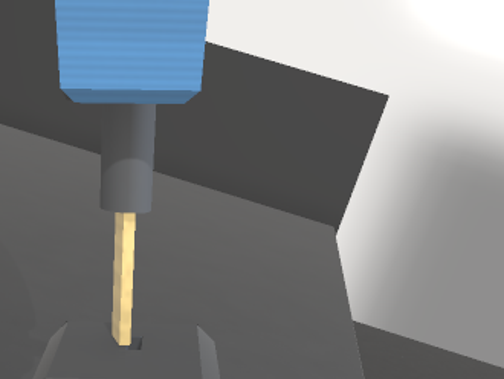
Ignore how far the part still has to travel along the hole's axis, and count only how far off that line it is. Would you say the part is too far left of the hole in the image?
Yes
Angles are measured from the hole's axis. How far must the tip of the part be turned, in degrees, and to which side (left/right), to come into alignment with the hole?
2 degrees, right
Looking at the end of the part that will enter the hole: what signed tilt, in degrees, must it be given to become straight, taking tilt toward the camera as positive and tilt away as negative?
-2°
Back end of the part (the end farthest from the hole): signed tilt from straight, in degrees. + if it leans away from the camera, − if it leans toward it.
2°
